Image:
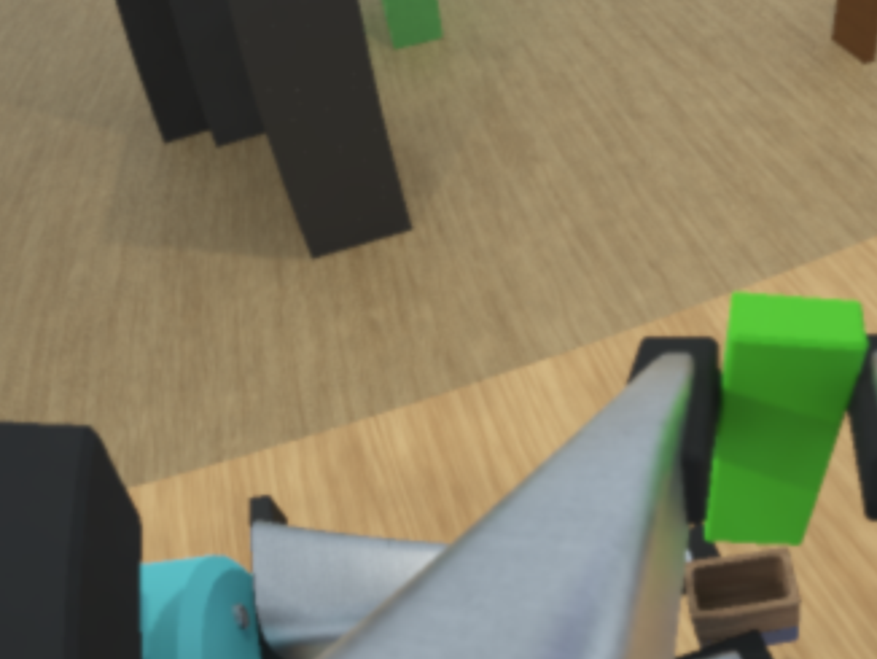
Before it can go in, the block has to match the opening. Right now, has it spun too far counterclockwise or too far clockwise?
clockwise

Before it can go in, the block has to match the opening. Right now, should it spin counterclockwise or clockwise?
counterclockwise

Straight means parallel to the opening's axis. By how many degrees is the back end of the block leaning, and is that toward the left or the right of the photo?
7°, toward the right.

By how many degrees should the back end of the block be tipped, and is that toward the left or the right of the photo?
7°, toward the left.

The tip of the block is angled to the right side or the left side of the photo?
It is angled to the left side.

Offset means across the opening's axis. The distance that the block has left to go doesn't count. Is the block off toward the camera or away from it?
away

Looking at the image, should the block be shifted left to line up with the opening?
Yes

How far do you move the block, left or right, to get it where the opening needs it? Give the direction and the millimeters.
3.2 mm left
